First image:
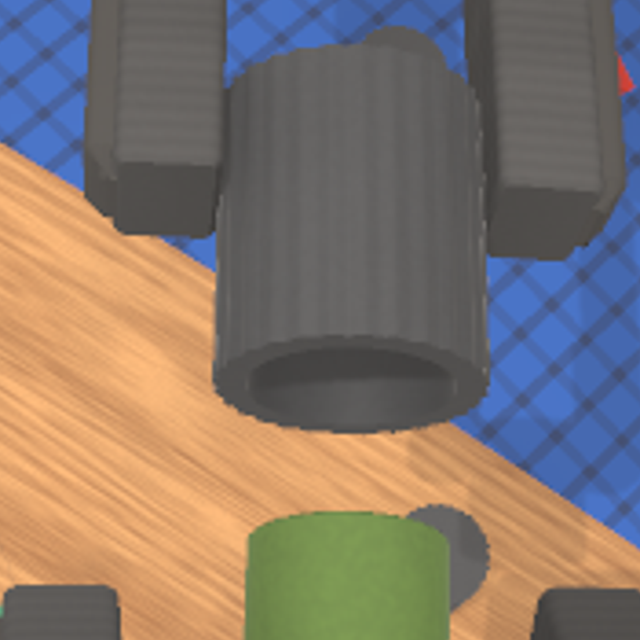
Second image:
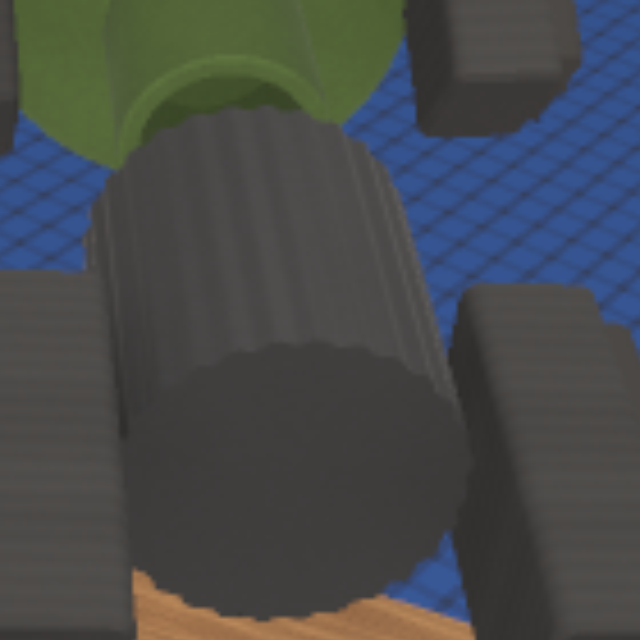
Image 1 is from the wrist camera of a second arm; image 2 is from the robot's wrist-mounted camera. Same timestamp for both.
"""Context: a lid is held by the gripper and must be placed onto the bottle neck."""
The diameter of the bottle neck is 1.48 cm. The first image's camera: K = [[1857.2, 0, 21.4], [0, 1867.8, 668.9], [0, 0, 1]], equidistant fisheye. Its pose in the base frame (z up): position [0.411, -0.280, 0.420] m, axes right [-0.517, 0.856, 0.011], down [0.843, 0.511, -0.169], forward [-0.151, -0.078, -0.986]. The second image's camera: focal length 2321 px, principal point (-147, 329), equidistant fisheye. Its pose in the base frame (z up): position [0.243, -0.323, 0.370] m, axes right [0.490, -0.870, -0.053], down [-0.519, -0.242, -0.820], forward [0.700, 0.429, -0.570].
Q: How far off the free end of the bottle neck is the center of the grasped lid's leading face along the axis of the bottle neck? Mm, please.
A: 11.7 mm
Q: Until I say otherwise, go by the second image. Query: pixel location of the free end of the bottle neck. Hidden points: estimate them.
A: (226, 150)
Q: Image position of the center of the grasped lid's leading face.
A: (245, 244)
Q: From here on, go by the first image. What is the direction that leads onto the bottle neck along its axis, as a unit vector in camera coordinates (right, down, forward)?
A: [-0.06, 0.97, -0.22]
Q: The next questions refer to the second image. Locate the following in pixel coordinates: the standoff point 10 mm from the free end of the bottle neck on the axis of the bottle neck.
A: (242, 236)
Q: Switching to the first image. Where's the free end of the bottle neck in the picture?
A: (347, 540)
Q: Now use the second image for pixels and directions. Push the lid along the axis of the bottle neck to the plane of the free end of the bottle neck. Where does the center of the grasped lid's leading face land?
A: (226, 144)
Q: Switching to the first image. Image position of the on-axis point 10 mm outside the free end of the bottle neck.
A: (349, 411)
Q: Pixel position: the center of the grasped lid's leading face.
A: (351, 388)
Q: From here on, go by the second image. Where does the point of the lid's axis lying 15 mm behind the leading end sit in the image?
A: (272, 392)
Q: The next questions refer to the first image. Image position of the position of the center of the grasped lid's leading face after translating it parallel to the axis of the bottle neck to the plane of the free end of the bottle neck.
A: (349, 538)
